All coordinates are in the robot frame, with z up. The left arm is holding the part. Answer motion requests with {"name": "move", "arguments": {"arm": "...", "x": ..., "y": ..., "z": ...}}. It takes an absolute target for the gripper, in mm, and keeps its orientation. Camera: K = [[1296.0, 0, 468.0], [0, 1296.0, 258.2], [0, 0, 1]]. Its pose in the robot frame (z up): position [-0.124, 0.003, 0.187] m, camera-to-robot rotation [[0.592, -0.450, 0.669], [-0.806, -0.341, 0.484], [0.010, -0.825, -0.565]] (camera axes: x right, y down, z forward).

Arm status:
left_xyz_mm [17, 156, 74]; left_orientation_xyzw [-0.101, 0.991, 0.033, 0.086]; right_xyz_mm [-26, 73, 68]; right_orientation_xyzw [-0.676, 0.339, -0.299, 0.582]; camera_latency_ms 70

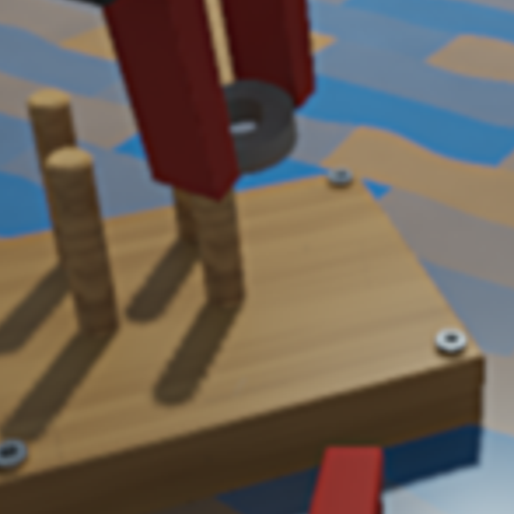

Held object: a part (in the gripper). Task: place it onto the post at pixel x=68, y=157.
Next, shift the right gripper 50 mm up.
{"name": "move", "arguments": {"arm": "right", "x": -26, "y": 73, "z": 118}}
